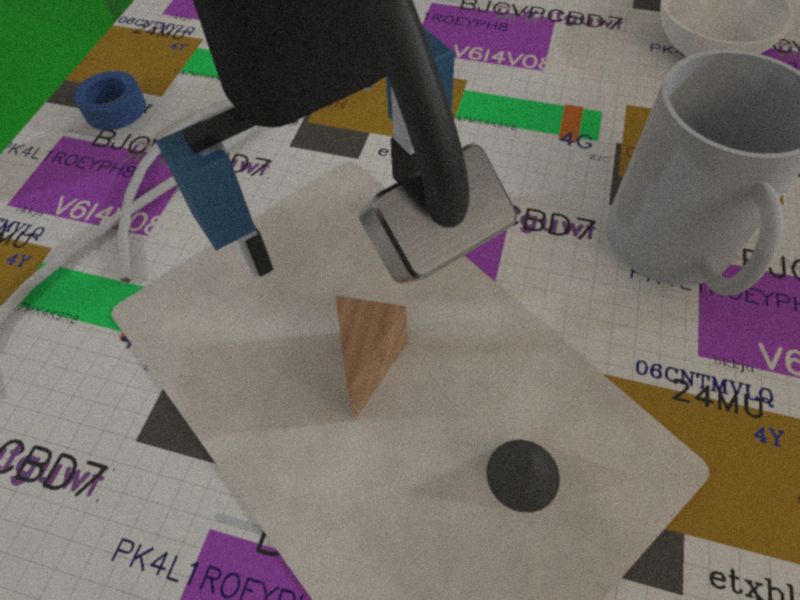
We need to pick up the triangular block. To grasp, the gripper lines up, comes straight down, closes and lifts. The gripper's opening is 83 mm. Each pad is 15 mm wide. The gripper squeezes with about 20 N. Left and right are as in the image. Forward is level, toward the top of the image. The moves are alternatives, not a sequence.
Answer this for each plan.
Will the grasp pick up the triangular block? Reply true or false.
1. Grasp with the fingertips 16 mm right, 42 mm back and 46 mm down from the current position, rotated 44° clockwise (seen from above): true
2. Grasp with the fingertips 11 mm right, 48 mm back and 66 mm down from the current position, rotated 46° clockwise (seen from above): true
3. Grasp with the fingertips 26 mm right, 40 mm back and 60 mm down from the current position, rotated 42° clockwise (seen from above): true
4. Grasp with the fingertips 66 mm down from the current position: false
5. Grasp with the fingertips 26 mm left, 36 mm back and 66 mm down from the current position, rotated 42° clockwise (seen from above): false
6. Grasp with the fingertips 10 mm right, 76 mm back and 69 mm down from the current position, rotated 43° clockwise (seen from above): true
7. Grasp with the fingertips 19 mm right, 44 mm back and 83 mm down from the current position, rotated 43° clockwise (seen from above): true
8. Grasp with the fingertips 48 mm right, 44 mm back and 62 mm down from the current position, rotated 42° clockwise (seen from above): false
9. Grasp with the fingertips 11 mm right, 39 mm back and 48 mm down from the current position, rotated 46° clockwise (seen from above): true
